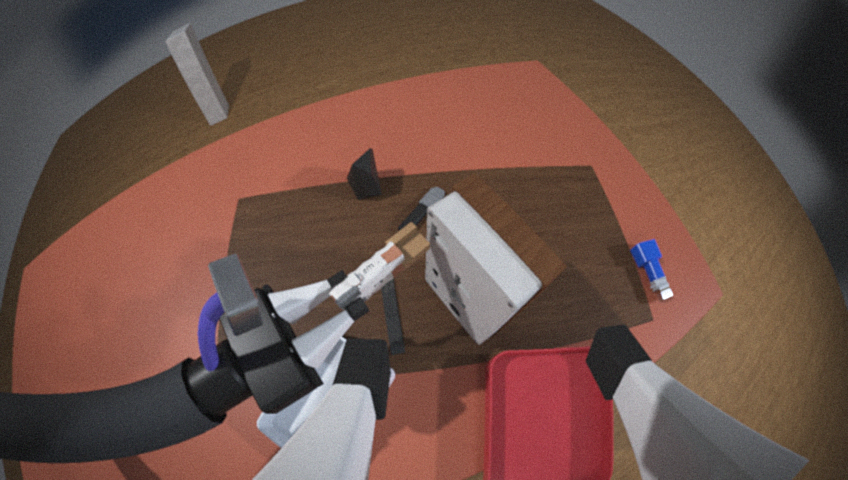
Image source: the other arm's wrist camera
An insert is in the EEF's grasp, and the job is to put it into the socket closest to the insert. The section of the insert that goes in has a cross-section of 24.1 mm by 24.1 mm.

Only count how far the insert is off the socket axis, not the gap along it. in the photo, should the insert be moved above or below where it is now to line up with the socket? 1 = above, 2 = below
2
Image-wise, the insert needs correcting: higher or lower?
Lower
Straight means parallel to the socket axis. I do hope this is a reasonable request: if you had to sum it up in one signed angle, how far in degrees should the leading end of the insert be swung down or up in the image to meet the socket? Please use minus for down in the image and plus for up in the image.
-6°
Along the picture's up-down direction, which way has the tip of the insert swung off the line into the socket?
Upward
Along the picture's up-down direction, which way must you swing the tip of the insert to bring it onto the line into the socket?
Downward
